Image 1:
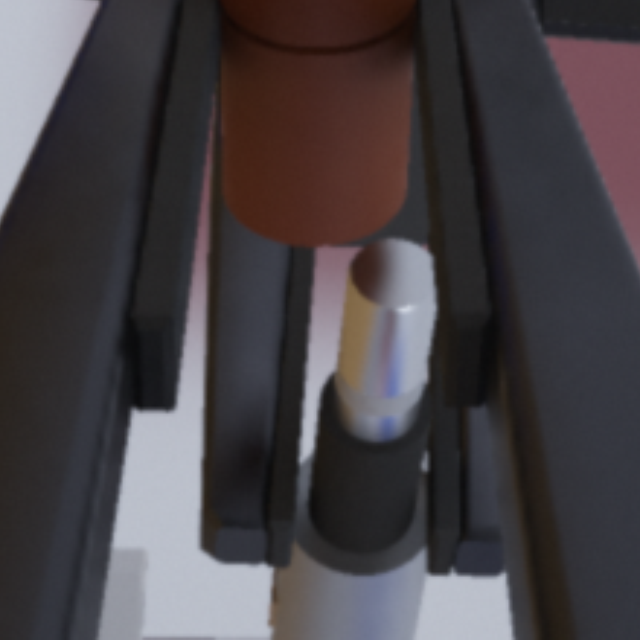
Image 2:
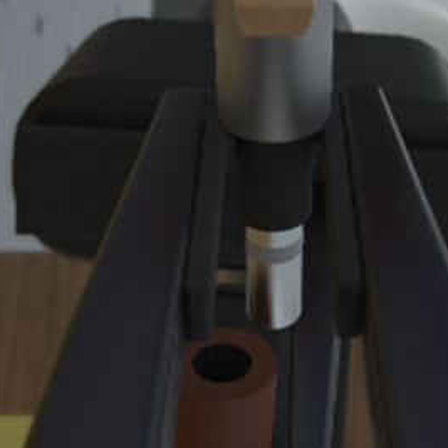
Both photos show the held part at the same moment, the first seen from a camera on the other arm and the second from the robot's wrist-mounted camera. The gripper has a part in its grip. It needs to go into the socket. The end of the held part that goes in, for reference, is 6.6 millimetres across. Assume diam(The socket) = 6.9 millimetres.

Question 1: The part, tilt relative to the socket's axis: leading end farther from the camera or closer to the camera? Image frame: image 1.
Closer
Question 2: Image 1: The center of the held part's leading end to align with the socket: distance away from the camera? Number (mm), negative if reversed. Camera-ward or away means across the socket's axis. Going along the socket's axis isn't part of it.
4.0
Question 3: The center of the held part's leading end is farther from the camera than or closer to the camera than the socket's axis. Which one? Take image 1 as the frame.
Closer
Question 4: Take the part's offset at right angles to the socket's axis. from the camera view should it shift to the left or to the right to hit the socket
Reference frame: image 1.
to the left
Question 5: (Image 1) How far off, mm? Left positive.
-5.8 mm
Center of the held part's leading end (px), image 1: x=394, y=273
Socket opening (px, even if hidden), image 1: x=315, y=184
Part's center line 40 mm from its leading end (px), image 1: x=349, y=590
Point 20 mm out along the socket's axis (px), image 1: x=311, y=386
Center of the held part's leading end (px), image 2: x=274, y=310
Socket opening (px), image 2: x=222, y=362
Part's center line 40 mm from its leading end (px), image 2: x=274, y=10
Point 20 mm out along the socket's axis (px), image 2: x=230, y=212
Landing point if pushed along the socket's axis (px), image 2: x=271, y=342
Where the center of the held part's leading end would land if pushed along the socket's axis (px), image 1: x=397, y=222
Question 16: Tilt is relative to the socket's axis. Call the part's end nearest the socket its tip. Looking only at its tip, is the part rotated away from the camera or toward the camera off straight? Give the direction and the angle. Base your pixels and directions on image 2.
Away from the camera, 6.4°
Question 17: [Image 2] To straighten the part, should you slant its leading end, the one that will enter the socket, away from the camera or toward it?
toward
